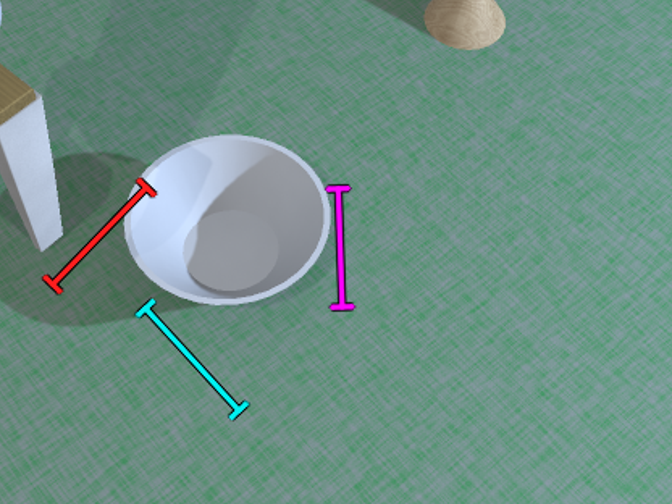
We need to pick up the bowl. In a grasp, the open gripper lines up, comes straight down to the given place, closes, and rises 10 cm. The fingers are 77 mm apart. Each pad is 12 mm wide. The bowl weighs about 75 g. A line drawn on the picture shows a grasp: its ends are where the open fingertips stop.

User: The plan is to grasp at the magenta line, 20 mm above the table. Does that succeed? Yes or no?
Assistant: No
